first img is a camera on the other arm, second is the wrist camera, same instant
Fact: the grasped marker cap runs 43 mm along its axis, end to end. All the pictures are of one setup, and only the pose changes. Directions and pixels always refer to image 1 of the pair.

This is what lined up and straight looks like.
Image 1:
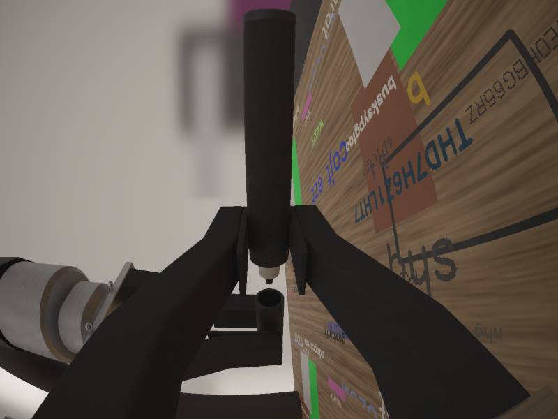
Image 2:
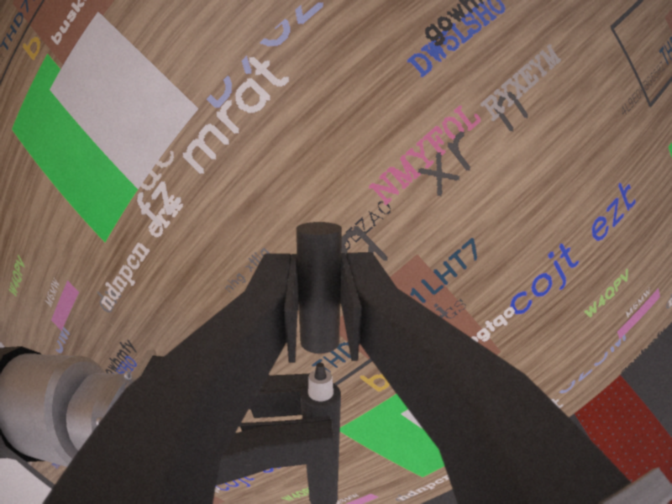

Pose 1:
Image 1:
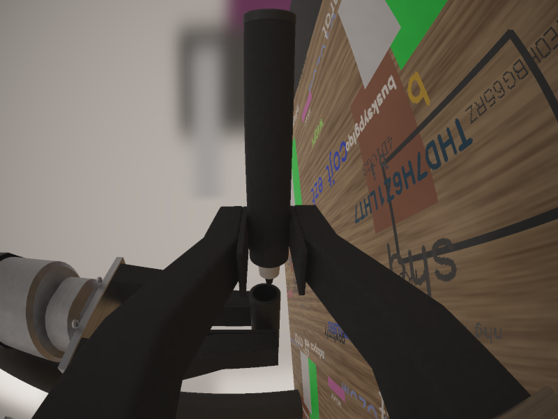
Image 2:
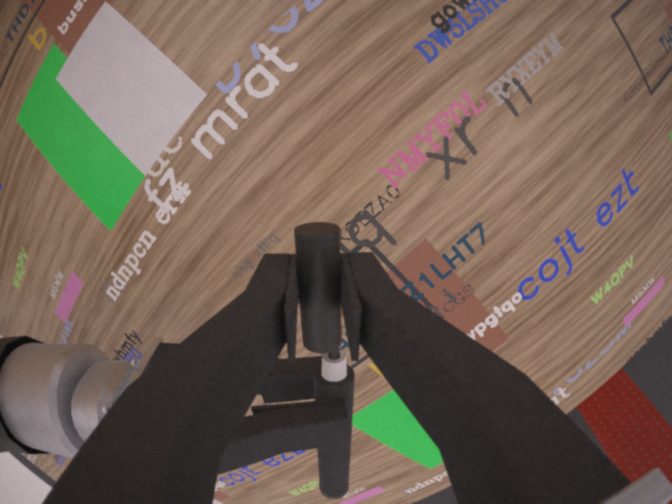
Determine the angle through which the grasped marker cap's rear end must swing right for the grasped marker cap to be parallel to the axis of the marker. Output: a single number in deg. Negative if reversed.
+1
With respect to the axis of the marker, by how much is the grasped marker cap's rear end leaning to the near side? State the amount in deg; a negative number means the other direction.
+2
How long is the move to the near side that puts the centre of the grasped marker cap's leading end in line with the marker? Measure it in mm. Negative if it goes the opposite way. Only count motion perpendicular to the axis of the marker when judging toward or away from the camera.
-5
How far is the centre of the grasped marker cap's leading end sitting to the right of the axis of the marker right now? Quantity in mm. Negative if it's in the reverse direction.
-2
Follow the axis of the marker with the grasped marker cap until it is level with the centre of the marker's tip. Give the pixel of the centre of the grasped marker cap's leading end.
(264, 289)

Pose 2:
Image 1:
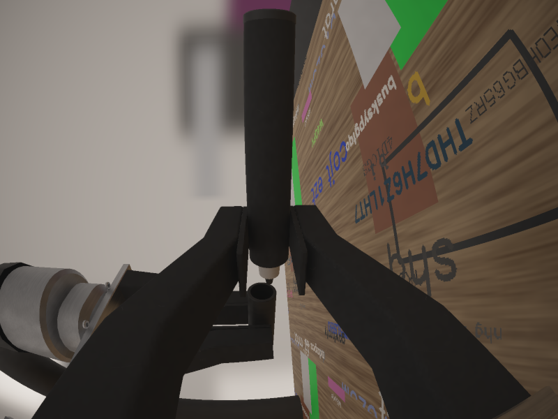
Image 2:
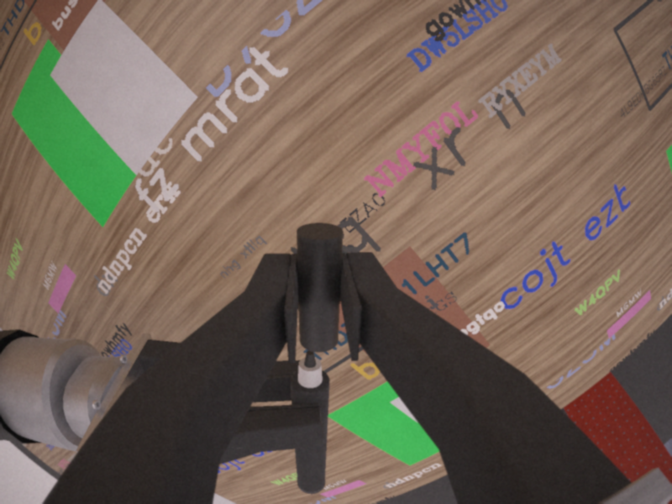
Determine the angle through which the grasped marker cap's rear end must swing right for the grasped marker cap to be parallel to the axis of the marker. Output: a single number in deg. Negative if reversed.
+2
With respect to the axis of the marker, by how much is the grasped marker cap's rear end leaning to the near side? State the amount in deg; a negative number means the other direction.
+1
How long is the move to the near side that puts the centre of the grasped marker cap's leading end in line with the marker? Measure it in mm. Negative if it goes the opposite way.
+3
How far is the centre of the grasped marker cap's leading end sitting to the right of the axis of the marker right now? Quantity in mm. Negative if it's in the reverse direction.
-4
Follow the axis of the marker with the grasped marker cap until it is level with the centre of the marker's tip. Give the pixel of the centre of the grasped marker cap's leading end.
(261, 277)

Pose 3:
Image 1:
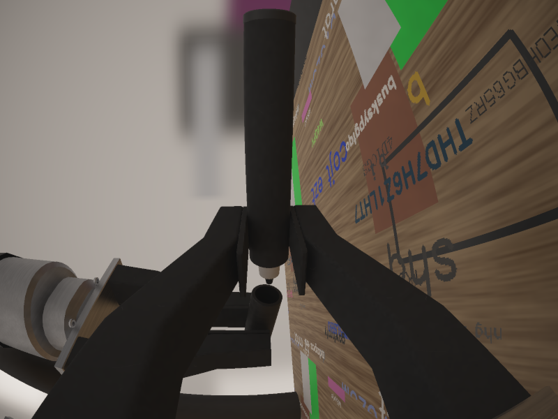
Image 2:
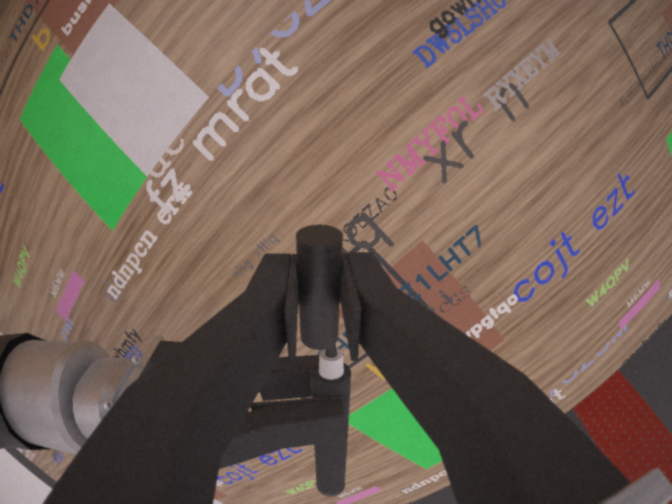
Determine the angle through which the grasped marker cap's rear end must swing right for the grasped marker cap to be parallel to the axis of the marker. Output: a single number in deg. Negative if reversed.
+10
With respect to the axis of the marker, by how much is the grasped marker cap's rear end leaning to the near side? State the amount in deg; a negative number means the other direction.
0
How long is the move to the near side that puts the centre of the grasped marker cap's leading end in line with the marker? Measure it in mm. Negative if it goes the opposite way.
-5
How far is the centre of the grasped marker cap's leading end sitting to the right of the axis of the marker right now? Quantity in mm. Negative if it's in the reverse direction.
-1
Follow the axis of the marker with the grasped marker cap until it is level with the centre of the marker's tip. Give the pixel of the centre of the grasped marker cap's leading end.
(267, 289)
